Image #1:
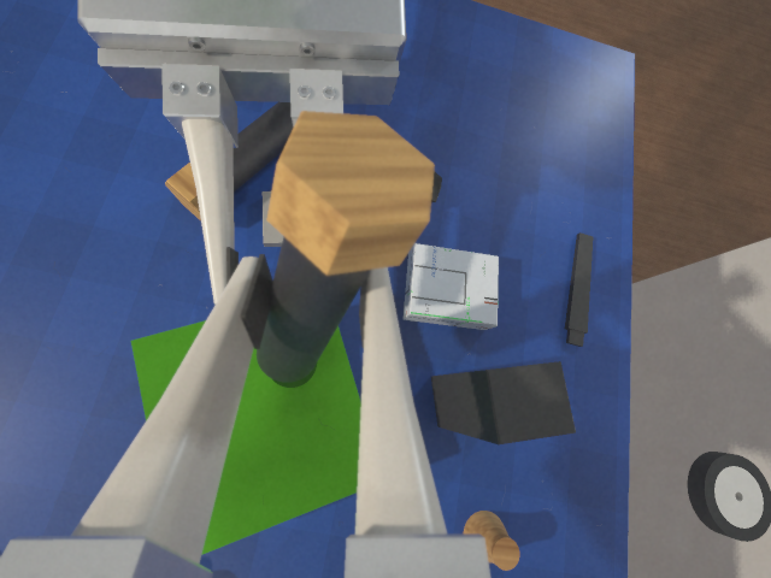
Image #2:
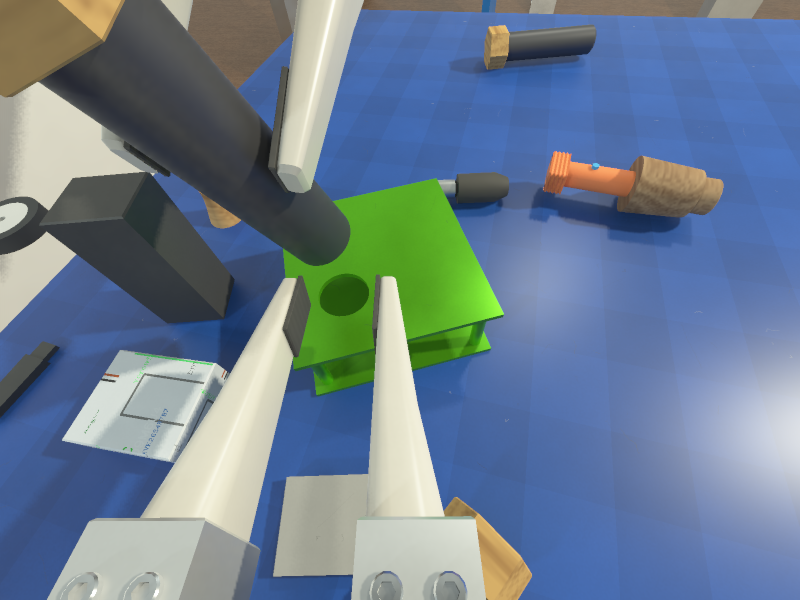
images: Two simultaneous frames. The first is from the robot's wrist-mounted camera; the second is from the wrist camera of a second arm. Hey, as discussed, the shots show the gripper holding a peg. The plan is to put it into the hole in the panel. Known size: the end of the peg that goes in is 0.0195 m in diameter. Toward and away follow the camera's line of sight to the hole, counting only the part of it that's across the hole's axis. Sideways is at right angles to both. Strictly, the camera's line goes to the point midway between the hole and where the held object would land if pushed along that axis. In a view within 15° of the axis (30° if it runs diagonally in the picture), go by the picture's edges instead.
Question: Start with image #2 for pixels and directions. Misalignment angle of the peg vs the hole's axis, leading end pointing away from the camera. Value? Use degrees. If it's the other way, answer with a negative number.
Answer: 12
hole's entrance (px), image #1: (292, 362)
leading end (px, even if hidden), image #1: (286, 355)
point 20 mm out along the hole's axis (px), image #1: (289, 358)
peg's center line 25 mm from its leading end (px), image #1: (300, 321)
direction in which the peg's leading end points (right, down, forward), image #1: [-0.34, 0.52, 0.78]
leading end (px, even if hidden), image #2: (323, 238)
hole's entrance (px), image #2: (343, 294)
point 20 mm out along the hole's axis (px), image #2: (332, 261)
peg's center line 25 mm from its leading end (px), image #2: (275, 195)
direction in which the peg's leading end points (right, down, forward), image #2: [0.26, 0.26, 0.93]
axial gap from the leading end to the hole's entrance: 31.9 mm
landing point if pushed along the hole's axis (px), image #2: (344, 294)
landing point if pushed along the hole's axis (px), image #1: (291, 361)
